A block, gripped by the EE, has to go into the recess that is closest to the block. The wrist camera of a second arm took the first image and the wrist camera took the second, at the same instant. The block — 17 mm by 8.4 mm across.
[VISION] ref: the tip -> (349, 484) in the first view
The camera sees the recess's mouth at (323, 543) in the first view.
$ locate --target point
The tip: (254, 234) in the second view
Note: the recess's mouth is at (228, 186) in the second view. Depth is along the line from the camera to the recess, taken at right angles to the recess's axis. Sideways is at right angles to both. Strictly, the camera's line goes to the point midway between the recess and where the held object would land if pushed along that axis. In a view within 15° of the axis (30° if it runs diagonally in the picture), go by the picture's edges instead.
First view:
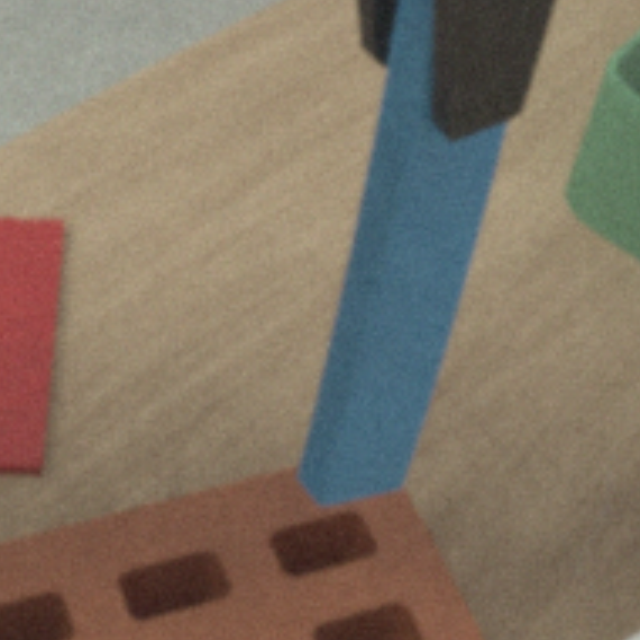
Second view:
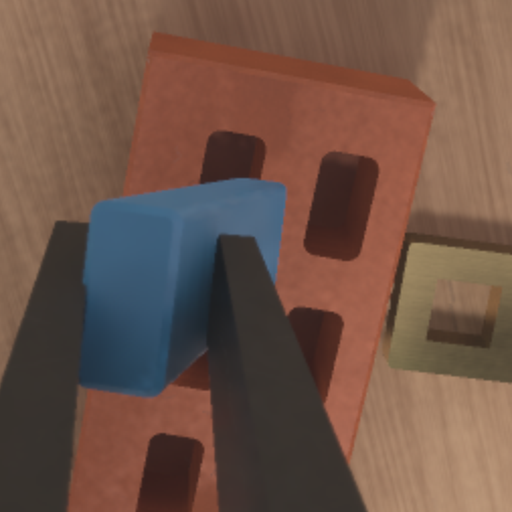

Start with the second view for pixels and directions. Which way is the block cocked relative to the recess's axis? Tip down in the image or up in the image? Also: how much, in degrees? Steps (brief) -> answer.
Tip at (254, 234)
50 mm back along its center line: (197, 263)
If it were straight, that would be at (276, 346)
The difference has a component of 78.3 px up in the image
At about 8.19 px/mm, that's 78.3 / 8.19 = 9.6 mm
Its tail end leans asin(9.6 / 50) = 11° that way, so its tip points down in the image
So: down, 11°
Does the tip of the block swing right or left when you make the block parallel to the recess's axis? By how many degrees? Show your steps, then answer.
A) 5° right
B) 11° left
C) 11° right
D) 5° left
Tip at (254, 234)
50 mm back along its center line: (197, 263)
If it were straight, that would be at (276, 346)
The difference has a component of 79.5 px left
At about 8.62 px/mm, that's 79.5 / 8.62 = 9.2 mm
Its tail end leans asin(9.2 / 50) = 11° that way, so its tip points right
So: B
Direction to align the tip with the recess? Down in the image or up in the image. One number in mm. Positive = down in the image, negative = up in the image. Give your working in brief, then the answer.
Tip at (254, 234), recess at (228, 186)
Gap along the axis ≈ 23.3 mm
Pushed straight in, it lands at (248, 198)
Its miss has a component of 12.7 px down in the image
Scale that way ≈ 5.64 px/mm
Offset = 12.7 / 5.64 = 2.3 mm
So: -2.3
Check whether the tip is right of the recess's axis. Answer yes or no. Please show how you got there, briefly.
Tip at (254, 234), recess at (228, 186)
Gap along the axis ≈ 23.3 mm
Pushed straight in, it lands at (248, 198)
Its miss has a component of 19.5 px right
Scale that way ≈ 5.79 px/mm
Offset = 19.5 / 5.79 = 3.4 mm
So: yes
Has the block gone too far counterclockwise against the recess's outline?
Yes
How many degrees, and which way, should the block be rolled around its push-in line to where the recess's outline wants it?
5° clockwise.
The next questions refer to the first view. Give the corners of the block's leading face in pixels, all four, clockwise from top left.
(298, 479), (376, 463), (399, 489), (320, 507)
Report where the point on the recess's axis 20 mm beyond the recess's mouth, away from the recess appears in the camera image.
(344, 476)
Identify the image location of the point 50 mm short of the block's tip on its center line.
(425, 198)
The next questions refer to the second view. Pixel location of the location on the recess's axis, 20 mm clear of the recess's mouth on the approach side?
(232, 214)
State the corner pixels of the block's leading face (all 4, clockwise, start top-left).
(238, 181), (283, 187), (270, 286), (227, 280)
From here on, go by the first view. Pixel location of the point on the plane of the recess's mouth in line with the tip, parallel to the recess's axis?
(324, 562)
